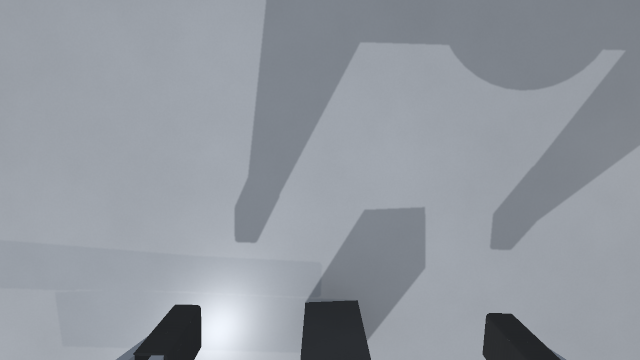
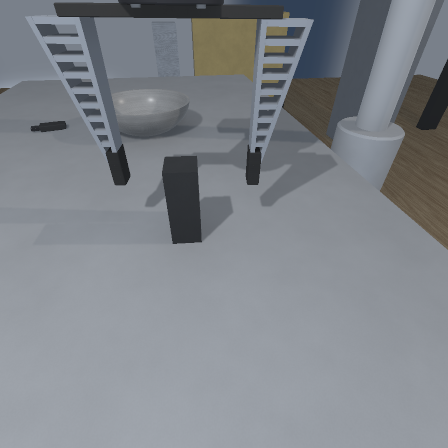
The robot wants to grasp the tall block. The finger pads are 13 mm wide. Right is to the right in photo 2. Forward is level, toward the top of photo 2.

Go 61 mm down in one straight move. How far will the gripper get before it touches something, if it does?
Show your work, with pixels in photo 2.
Path of the gripper's tip: (187, 180) to (192, 234)
Height above the table: 40 mm to -20 mm
After 41 mm, a finger hits the table at (130, 213).
Answer: About 41 mm
